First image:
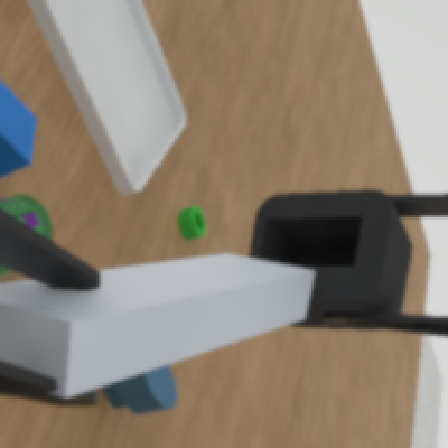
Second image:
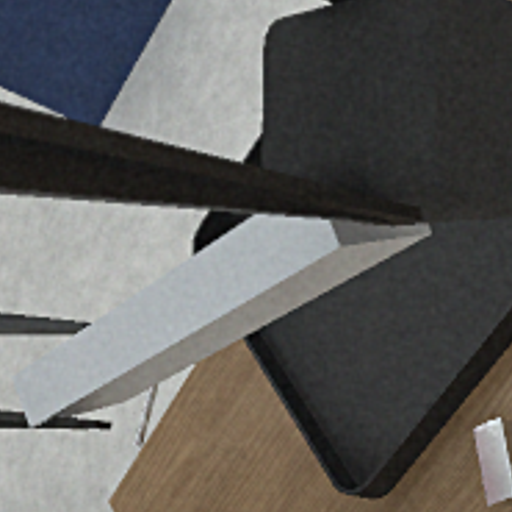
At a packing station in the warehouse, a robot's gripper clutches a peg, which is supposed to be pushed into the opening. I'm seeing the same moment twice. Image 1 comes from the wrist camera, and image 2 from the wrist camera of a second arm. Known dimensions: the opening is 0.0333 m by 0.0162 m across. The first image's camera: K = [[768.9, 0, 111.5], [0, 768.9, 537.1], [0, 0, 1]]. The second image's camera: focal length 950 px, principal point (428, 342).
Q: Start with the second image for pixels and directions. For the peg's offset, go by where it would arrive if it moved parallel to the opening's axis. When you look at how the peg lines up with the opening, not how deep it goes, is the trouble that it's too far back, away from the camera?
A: Yes

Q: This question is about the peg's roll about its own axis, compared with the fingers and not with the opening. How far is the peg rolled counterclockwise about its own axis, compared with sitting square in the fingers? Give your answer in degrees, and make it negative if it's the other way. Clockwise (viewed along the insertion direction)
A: -19

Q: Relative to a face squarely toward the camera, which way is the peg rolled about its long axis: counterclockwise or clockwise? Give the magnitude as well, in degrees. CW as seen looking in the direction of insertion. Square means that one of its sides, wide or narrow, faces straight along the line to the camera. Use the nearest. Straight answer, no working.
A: Counterclockwise, 15 deg

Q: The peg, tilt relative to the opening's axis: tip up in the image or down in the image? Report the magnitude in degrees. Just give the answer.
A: Up, 21 deg

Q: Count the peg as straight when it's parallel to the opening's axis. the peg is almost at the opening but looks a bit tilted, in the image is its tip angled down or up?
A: its tip is angled up.

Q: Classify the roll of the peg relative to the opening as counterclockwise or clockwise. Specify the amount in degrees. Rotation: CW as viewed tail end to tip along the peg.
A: Clockwise, 10 deg

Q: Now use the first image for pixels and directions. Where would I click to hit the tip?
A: (265, 285)

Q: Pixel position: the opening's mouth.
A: (308, 242)

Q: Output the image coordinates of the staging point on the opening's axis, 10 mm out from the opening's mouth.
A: (300, 232)

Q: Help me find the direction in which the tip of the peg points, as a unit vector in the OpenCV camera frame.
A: [0.57, -0.34, 0.75]

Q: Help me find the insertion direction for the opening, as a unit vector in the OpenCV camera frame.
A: [0.50, -0.01, 0.87]

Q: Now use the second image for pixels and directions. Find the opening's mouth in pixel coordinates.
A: (352, 123)

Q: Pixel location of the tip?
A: (375, 206)

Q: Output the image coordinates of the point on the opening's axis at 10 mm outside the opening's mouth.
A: (316, 129)

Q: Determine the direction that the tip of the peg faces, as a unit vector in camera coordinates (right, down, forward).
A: [0.73, -0.33, -0.60]

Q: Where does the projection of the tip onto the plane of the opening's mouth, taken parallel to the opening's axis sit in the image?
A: (386, 205)

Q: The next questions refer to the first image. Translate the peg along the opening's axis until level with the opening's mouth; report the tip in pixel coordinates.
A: (268, 288)

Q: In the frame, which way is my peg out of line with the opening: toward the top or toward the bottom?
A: bottom

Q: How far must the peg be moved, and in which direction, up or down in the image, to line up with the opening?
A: 13.1 mm up
